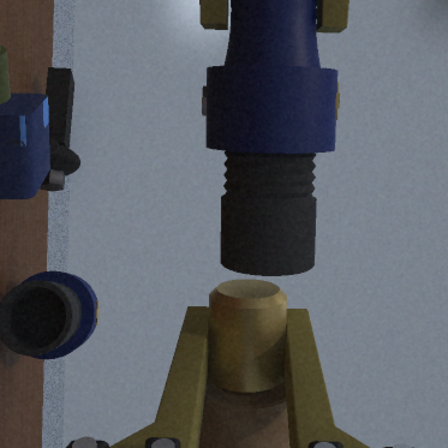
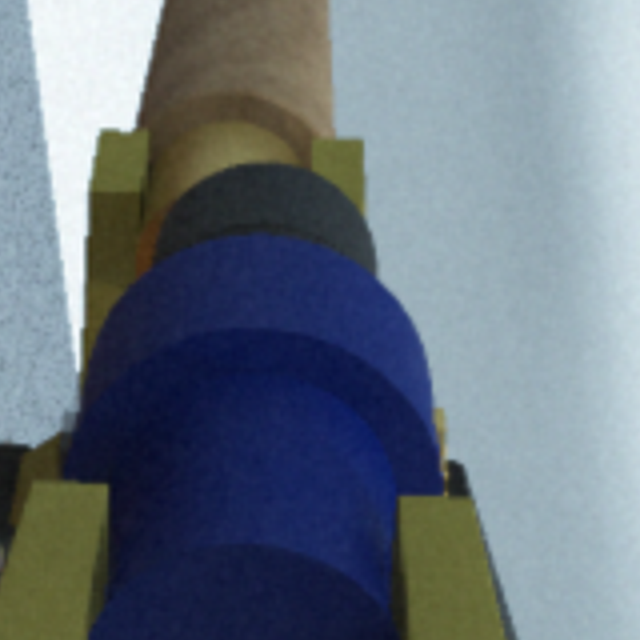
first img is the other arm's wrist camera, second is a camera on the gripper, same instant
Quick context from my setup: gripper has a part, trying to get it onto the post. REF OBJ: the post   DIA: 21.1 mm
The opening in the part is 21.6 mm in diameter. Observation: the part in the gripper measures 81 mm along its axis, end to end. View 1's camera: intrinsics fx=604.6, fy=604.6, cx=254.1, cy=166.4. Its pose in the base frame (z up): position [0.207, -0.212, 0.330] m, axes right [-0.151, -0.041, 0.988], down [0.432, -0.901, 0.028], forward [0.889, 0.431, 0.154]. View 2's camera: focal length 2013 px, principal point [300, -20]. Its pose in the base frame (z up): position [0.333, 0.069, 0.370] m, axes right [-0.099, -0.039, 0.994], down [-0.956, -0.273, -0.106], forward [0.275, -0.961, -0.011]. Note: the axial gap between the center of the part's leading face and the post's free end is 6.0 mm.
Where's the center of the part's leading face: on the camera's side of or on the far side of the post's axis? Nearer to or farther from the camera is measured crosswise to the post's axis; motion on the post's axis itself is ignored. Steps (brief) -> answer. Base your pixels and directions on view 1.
View 1: leading end at [267, 263], post at [248, 288]
View 2: leading end at [265, 265], post at [222, 274]
Let g be the gap along the axis, d the offset away from view 1's camera, and s the offset to the right in view 1
s ≈ 5.0 mm
In view 1 it looks 6.9 mm out along the axis: 0.95 g + 0.3 d = 6.9
In view 2 it looks -1.4 mm out along the axis: 0.42 g - 0.91 d - 0.03 s = -1.4
Solving: g = 6.0 mm, d = 4.1 mm
Final answer: far side
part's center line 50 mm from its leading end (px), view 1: [271, 80]
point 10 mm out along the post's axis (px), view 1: [249, 252]
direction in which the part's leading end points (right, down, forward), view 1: [-0.02, 0.99, 0.10]
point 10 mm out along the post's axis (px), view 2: [218, 310]
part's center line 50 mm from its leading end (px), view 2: [254, 487]
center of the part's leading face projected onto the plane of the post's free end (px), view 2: [266, 244]
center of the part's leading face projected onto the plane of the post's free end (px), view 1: [266, 284]
